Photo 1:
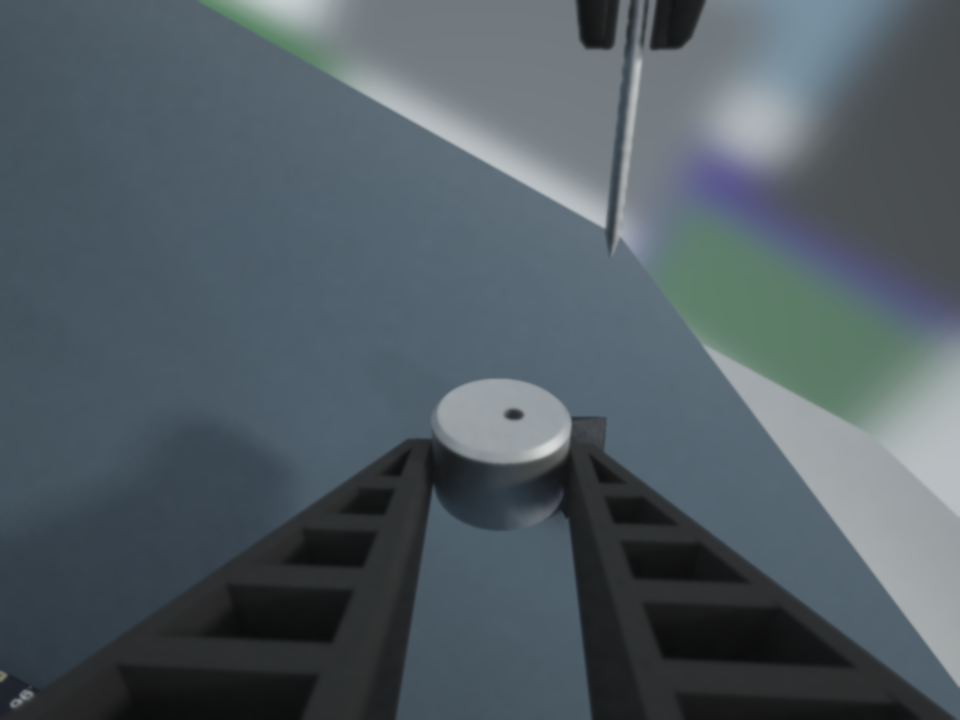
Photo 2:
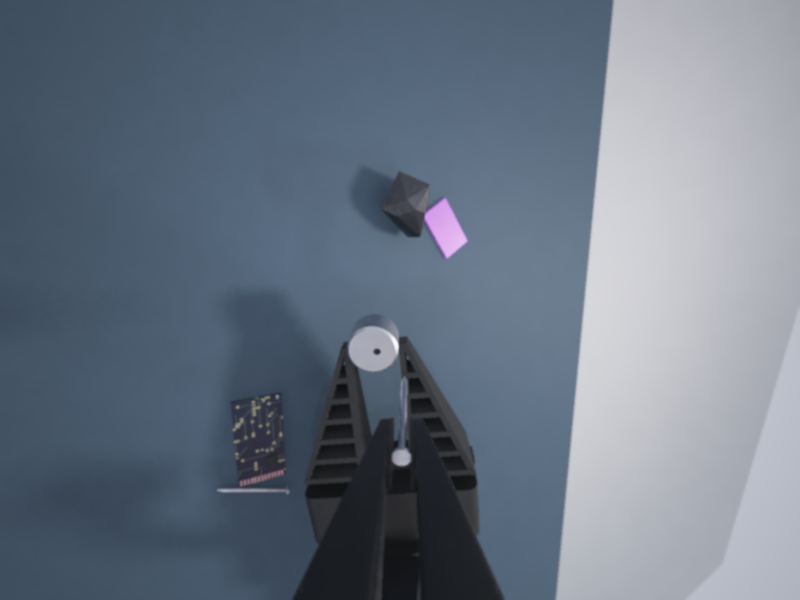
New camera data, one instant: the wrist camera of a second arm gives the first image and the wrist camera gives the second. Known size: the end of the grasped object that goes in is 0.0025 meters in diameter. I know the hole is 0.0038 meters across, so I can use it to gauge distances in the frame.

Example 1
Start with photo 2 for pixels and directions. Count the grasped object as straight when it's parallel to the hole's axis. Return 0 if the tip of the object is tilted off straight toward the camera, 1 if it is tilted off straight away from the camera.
1
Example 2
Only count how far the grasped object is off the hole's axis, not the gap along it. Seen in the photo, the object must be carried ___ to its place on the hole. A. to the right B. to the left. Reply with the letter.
B
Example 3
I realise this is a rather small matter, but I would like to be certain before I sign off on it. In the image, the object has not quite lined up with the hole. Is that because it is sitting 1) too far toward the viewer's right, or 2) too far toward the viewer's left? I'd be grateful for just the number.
1
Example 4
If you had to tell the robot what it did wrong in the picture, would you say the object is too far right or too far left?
I'd say it's too far right.
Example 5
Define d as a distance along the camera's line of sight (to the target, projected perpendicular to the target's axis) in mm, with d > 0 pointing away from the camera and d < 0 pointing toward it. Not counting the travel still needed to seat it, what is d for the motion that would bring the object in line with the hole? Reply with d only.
5.7
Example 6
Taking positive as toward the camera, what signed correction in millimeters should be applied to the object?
-5.7 mm
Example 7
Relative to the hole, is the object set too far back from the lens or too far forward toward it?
Too far forward toward the lens, 5.7 mm.
